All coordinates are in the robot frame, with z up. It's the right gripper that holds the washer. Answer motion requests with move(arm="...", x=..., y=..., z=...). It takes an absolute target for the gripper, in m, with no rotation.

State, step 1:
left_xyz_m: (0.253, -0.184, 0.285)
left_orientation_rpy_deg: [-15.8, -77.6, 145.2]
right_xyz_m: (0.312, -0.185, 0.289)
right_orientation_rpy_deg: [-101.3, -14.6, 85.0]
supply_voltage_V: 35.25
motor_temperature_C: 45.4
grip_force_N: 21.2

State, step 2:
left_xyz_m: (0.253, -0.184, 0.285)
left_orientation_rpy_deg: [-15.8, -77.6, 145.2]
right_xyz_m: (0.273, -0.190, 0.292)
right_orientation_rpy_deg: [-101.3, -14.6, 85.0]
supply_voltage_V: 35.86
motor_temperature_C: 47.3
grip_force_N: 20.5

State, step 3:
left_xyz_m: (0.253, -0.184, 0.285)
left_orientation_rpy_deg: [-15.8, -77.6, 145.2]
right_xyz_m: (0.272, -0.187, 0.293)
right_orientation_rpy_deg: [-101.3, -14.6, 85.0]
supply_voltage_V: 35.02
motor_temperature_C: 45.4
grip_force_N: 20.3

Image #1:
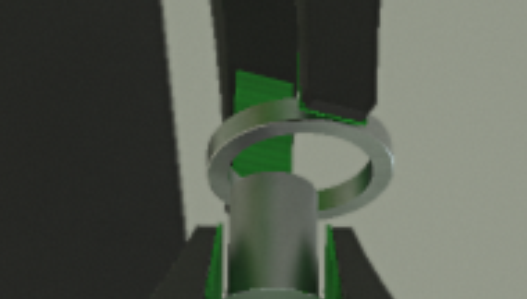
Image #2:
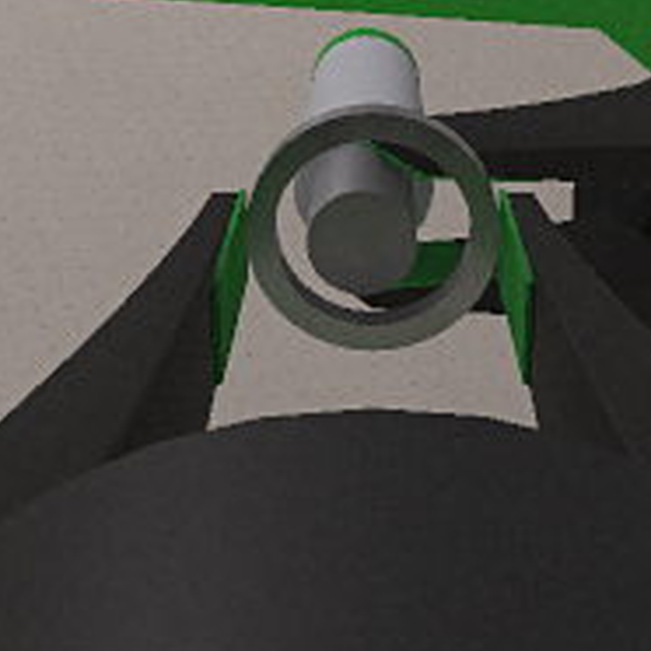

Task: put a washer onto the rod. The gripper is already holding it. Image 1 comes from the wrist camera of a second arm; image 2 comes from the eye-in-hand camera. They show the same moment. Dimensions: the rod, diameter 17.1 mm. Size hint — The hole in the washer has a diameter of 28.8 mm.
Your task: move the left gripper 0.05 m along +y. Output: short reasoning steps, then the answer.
Now at (0.253, -0.184, 0.285)
Move by (0.000, 0.050, 0.000)
x: 0.253 + 0.000 = 0.253
y: -0.184 + 0.050 = -0.134
z: 0.285 + 0.000 = 0.285
Final answer: move(arm="left", x=0.253, y=-0.134, z=0.285)
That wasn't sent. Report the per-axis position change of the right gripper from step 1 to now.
(-0.040, -0.002, 0.004)
